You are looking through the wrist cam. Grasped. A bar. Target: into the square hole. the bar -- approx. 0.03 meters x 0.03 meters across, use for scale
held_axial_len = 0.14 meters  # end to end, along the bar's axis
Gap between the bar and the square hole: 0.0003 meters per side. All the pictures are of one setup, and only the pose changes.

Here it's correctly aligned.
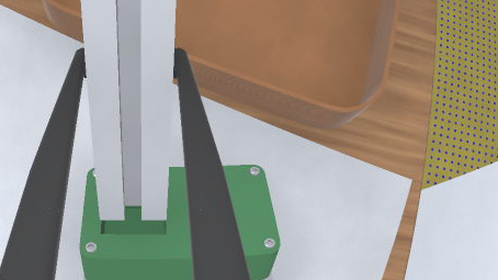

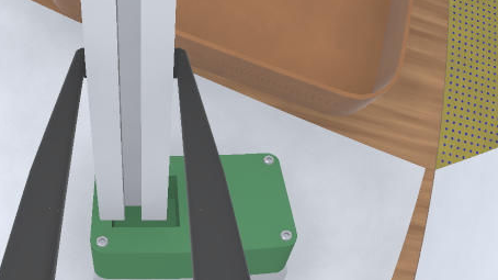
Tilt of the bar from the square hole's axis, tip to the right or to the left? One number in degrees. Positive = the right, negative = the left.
0
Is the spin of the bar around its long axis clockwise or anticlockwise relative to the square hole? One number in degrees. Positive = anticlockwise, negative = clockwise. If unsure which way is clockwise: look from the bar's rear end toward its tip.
0
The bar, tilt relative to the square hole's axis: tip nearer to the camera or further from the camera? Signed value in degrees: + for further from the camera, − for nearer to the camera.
-2
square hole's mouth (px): (145, 200)

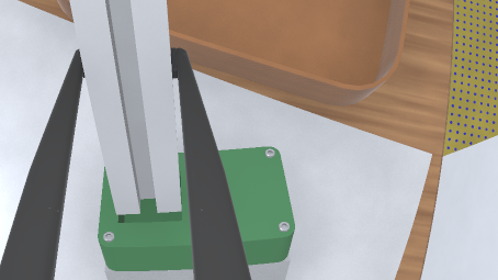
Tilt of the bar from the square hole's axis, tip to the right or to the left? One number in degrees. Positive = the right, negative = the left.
0
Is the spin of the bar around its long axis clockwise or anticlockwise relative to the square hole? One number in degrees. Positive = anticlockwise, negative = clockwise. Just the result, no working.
1
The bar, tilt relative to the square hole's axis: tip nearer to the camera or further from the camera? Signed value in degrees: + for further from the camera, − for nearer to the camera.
0
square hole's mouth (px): (150, 196)

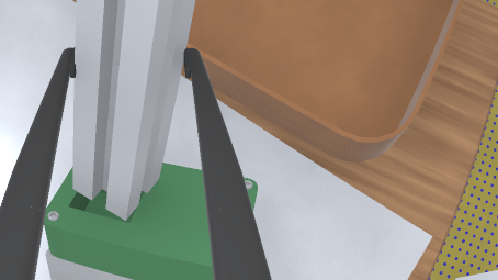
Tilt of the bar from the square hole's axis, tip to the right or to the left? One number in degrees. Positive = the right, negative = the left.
-5
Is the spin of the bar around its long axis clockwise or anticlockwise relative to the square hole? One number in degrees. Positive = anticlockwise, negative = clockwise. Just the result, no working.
-13
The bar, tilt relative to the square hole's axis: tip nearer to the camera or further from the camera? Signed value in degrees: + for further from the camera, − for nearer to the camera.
9
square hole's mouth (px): (110, 192)
